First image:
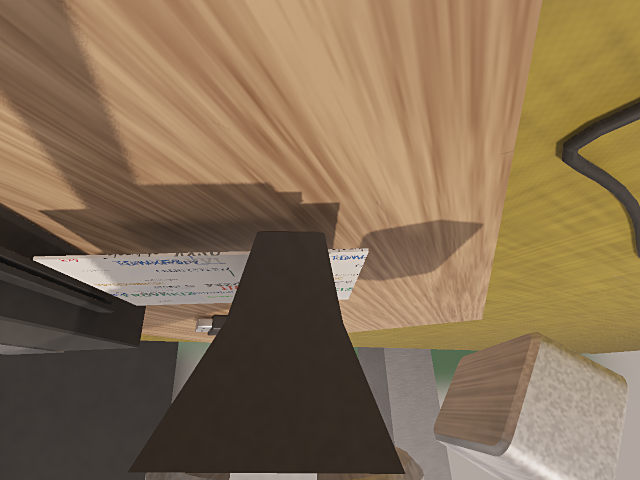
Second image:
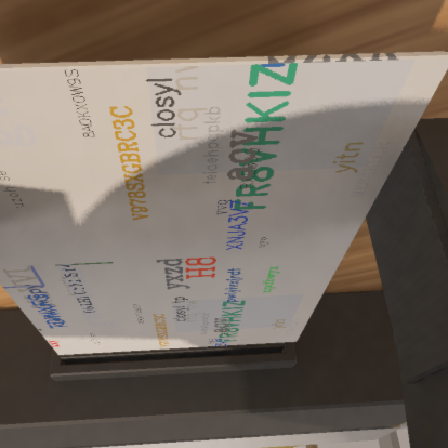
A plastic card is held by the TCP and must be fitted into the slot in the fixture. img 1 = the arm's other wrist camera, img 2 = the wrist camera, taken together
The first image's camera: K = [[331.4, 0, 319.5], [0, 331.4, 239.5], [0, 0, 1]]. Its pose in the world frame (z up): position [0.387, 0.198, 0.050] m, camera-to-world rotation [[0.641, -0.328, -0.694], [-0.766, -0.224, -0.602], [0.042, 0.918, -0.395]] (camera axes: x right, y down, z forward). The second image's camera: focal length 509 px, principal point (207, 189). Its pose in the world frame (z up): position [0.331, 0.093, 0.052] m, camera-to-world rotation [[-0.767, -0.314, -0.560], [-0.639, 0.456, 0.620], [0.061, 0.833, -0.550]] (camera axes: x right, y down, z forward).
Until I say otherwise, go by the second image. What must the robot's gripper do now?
Shift the plastic card 1 mm left and 1 mm to the far side. Then push it straight in.
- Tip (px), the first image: (96, 286)
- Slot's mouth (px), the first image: (65, 284)
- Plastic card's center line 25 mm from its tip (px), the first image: (173, 284)
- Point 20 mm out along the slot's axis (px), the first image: (128, 282)
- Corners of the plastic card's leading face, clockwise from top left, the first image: (37, 258), (134, 302), (134, 304), (36, 261)
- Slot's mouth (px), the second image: (174, 355)
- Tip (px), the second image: (178, 346)
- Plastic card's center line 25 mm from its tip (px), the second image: (175, 308)
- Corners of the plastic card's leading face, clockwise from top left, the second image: (65, 350), (289, 338), (290, 342), (65, 354)
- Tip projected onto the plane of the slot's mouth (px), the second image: (179, 357)
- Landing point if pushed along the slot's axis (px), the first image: (67, 287)

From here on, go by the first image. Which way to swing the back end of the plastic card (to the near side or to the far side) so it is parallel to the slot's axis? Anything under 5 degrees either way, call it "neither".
neither
